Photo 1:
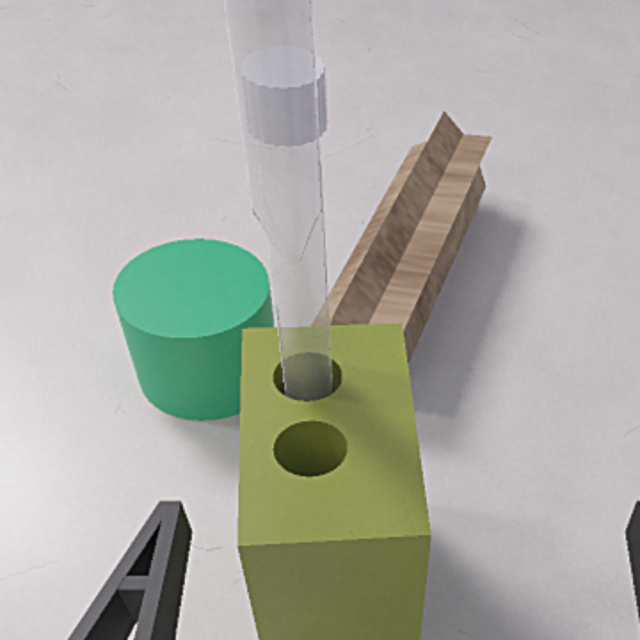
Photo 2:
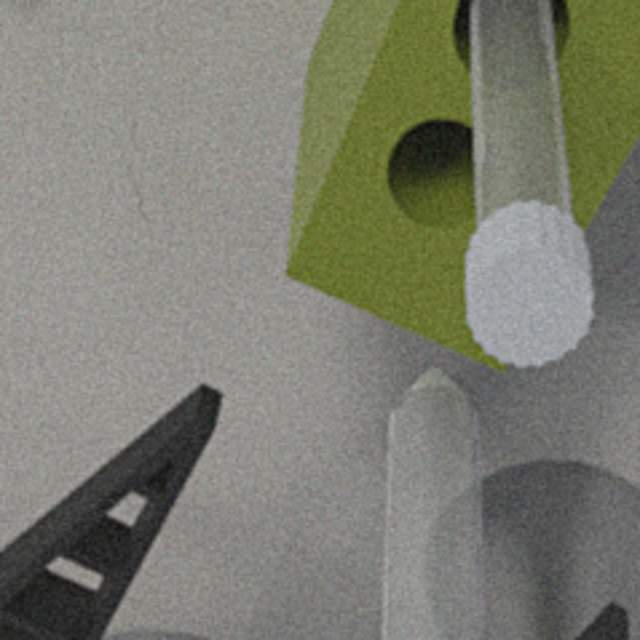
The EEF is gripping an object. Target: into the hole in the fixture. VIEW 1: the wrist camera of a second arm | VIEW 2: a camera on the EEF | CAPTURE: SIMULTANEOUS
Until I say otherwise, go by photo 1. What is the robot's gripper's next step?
It's lined up and straight, so guide it straight in.
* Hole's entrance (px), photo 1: (310, 448)
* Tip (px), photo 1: (292, 259)
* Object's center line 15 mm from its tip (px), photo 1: (281, 147)
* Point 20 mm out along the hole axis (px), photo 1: (302, 358)
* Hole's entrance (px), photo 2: (440, 174)
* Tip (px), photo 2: (434, 378)
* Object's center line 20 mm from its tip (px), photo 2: (434, 504)
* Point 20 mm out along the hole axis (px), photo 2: (441, 269)
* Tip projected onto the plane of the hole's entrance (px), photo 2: (434, 183)
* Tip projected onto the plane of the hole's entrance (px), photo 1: (309, 453)
